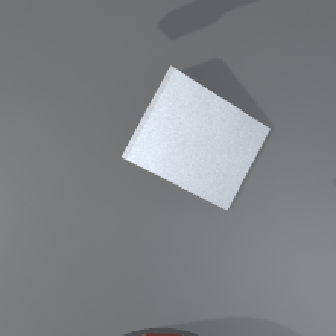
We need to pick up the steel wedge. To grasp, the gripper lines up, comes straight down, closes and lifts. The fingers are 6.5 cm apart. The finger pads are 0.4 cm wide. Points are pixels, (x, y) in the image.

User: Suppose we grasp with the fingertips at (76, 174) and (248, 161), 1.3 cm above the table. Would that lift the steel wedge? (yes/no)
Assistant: no
